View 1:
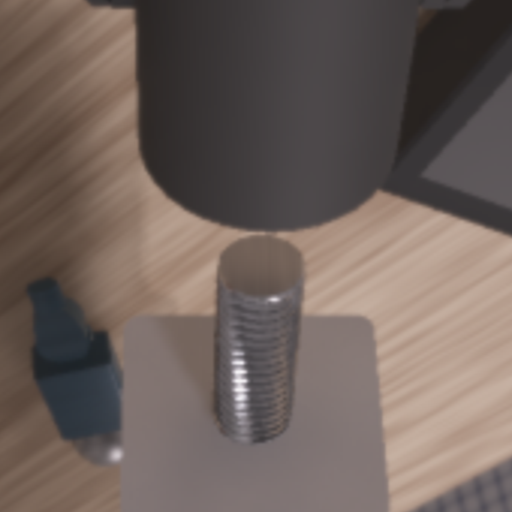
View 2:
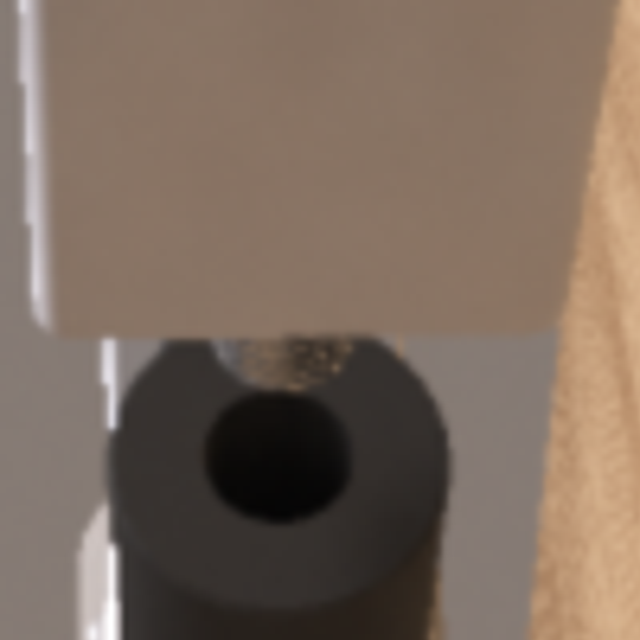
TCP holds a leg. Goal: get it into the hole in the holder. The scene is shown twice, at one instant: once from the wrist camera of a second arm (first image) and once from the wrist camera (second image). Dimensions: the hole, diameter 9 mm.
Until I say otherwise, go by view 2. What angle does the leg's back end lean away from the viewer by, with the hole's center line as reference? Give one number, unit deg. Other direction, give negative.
0

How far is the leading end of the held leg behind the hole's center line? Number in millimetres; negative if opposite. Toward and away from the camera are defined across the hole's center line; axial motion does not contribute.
0.3

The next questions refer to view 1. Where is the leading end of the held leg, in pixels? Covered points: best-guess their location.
x=261, y=265

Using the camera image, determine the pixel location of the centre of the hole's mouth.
x=266, y=141

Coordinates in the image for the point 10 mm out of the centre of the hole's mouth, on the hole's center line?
x=260, y=230

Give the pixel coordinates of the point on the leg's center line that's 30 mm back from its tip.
x=249, y=462

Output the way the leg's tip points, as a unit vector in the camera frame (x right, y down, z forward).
[0.00, -0.53, -0.85]

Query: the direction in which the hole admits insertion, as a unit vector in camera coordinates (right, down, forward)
[0.00, -0.54, -0.84]

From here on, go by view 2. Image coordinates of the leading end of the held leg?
x=281, y=332

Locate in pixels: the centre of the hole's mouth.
x=278, y=456

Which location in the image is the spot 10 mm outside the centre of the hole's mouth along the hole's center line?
x=281, y=373

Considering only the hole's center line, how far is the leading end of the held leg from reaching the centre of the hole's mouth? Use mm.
14.2 mm

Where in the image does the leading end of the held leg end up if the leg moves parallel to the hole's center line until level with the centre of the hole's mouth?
x=276, y=452

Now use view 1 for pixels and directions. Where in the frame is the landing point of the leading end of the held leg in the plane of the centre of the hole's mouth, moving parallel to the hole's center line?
x=270, y=142
